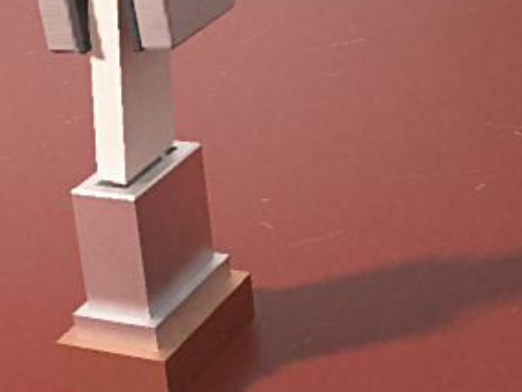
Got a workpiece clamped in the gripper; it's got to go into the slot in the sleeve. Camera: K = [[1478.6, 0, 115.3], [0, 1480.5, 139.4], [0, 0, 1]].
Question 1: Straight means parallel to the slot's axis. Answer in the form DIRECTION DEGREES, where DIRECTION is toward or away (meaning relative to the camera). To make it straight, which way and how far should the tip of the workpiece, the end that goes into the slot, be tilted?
toward 3
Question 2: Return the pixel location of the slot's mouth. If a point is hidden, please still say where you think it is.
(137, 165)
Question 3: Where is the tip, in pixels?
(136, 163)
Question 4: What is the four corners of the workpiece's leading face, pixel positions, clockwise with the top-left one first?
(102, 180), (148, 144), (169, 147), (124, 184)
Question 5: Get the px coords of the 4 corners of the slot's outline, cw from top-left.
(93, 185), (147, 144), (179, 147), (127, 188)
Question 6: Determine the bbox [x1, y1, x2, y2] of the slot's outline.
[93, 144, 179, 188]
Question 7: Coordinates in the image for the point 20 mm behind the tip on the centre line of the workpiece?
(131, 53)
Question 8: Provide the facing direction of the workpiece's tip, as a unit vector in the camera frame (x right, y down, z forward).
[0.05, 0.91, 0.40]
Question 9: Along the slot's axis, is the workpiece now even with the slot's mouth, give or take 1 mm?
yes
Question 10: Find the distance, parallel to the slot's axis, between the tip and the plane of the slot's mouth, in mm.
0.4 mm
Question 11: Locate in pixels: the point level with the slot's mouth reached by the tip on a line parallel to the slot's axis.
(137, 165)
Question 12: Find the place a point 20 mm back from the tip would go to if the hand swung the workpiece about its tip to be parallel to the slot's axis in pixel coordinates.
(122, 52)
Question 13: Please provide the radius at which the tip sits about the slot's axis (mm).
0.1 mm
